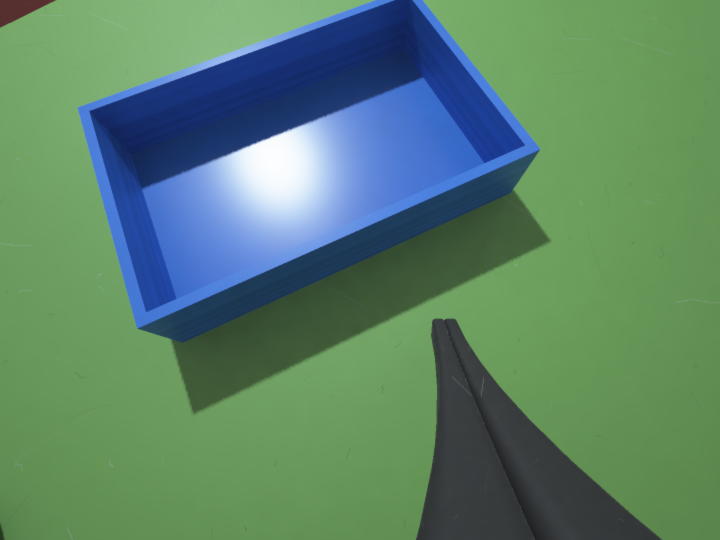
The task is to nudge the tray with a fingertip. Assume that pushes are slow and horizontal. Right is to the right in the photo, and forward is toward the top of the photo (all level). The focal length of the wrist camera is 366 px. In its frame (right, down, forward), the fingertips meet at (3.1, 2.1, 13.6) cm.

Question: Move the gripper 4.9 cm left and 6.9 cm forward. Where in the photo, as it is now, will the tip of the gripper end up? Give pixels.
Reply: (317, 170)

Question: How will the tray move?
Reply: It slides along with almost no turn.

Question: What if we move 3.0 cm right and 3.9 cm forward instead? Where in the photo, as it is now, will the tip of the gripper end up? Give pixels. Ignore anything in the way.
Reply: (508, 230)
